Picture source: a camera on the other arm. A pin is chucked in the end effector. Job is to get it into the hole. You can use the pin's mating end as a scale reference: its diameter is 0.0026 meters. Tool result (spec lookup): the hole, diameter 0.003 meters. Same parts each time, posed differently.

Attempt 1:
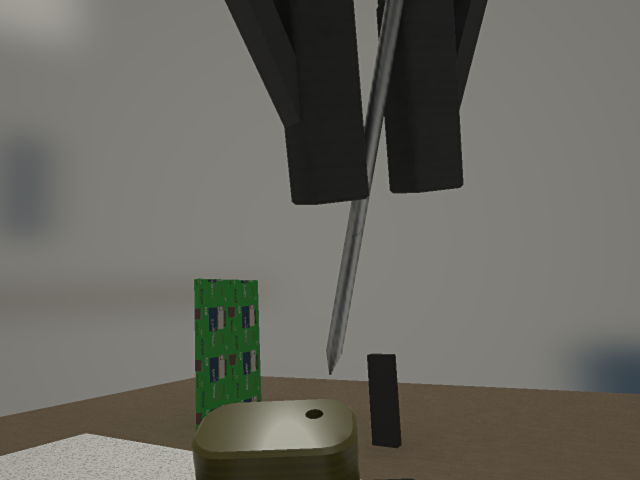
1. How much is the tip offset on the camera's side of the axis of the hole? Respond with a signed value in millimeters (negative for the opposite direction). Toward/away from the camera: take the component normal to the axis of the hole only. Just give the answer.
-1
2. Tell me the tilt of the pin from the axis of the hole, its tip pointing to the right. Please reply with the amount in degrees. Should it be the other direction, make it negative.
-12.9
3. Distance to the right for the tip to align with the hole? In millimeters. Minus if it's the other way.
-3
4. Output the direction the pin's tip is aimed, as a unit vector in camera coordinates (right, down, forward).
[-0.16, 0.98, 0.14]

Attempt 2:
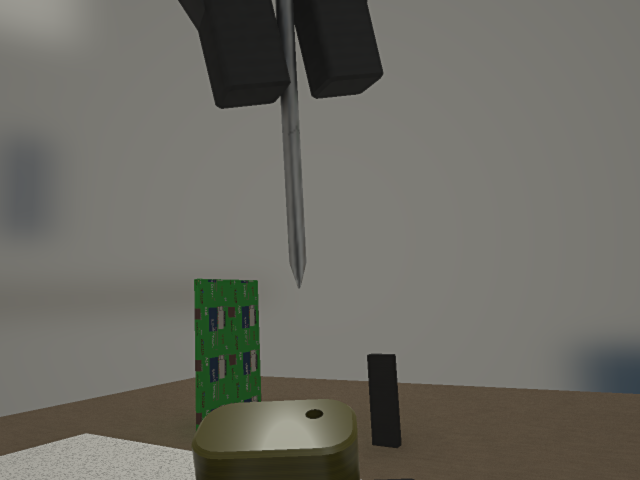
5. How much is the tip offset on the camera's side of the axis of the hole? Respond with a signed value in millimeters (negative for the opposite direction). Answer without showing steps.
0
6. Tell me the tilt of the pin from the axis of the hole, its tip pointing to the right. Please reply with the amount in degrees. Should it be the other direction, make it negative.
-1.2
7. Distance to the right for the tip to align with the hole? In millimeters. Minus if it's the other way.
+1
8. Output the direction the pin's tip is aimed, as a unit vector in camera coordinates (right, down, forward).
[0.05, 1.00, 0.08]

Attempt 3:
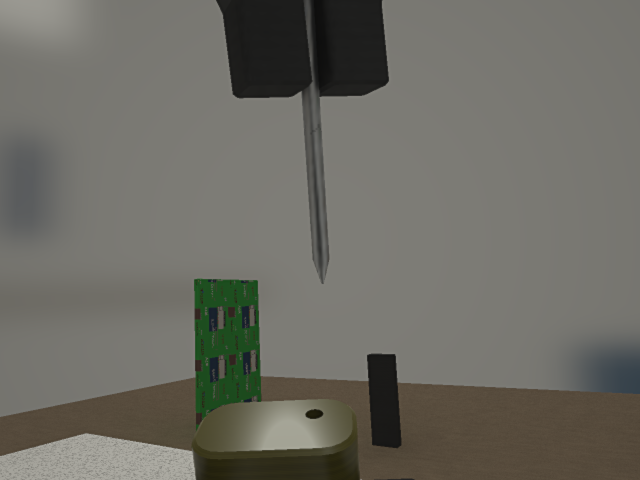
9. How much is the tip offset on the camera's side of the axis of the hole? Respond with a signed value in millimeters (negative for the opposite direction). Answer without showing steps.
-2
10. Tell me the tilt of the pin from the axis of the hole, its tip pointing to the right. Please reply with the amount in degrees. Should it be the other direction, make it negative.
-0.1
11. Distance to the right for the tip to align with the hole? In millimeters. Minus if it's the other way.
-3
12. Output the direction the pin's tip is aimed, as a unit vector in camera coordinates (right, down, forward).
[0.06, 0.98, 0.18]

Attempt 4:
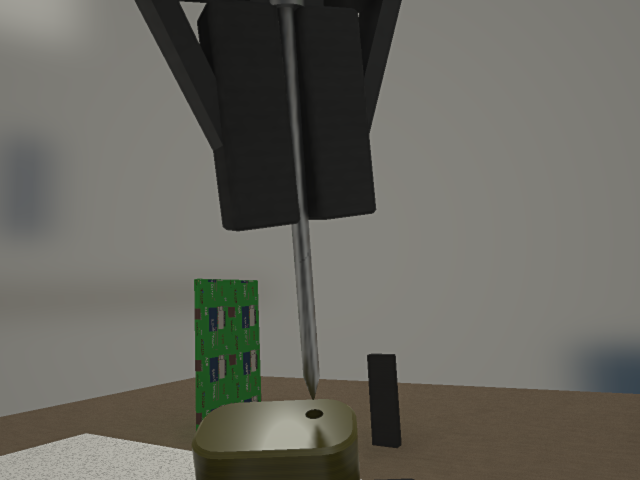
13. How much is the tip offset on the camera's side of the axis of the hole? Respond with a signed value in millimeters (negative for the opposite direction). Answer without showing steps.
0
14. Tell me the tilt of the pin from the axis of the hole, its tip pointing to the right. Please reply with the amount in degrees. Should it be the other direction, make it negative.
+0.1
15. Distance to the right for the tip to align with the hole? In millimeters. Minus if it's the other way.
0
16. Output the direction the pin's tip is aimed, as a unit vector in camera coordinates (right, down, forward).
[0.07, 0.98, 0.19]

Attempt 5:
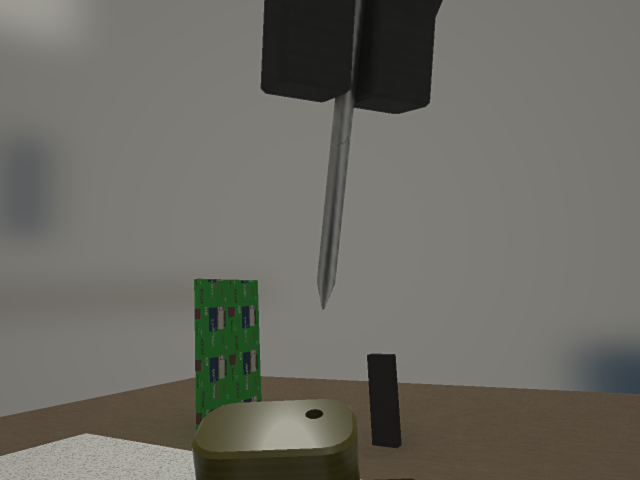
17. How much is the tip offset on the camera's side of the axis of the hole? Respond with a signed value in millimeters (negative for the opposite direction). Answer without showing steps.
+6
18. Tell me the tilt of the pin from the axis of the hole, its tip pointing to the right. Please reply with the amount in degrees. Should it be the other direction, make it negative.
-9.3
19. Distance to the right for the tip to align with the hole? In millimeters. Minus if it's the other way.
-2
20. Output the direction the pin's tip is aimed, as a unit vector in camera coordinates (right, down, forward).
[-0.10, 0.98, 0.16]

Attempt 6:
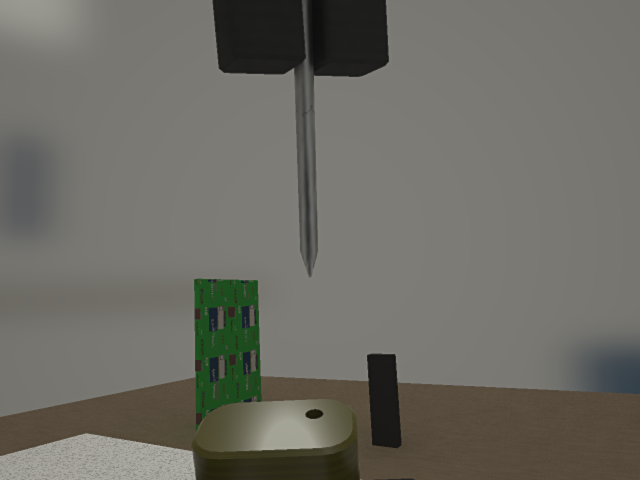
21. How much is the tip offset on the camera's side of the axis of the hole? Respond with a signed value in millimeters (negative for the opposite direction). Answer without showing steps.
+3
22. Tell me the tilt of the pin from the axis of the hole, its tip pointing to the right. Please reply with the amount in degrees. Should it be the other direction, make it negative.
-2.3
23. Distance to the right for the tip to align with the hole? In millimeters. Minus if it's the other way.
-1
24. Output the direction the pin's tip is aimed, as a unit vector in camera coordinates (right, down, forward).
[0.02, 0.98, 0.22]

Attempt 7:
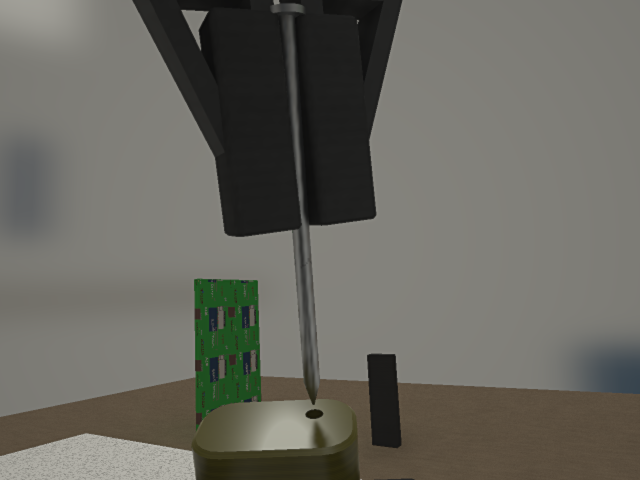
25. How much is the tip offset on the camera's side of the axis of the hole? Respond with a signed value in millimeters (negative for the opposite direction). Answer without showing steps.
0
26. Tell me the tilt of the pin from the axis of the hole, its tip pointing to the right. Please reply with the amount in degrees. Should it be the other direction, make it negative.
0.0
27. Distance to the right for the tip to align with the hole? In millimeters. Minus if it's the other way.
0
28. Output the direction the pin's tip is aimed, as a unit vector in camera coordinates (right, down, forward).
[0.06, 0.98, 0.18]

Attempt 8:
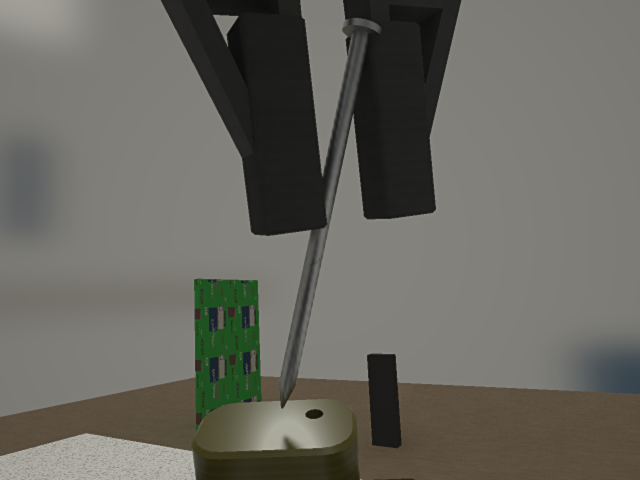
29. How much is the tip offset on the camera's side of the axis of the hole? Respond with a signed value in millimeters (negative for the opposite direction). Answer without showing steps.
+2
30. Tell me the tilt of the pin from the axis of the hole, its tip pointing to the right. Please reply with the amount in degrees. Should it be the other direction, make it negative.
-16.2
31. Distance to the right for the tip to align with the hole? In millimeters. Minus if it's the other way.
+5
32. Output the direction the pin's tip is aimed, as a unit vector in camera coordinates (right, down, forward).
[-0.21, 0.98, 0.06]
